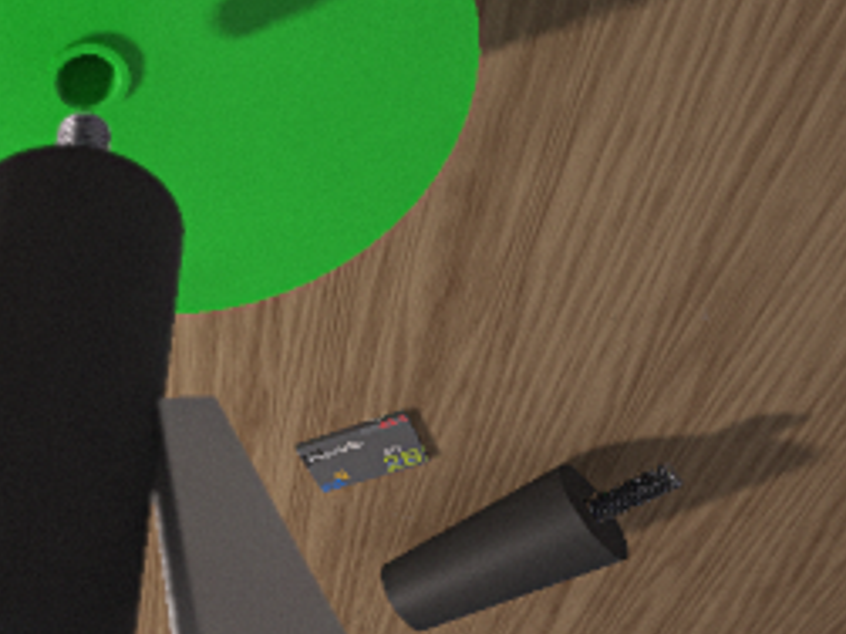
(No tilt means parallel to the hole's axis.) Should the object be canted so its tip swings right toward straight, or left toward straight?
Left
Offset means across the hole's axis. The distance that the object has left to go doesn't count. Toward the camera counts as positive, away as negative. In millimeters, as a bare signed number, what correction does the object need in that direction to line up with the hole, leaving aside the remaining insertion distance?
2
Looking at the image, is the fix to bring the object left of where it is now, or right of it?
The fix is to bring it right.
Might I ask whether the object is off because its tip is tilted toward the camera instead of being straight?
Yes
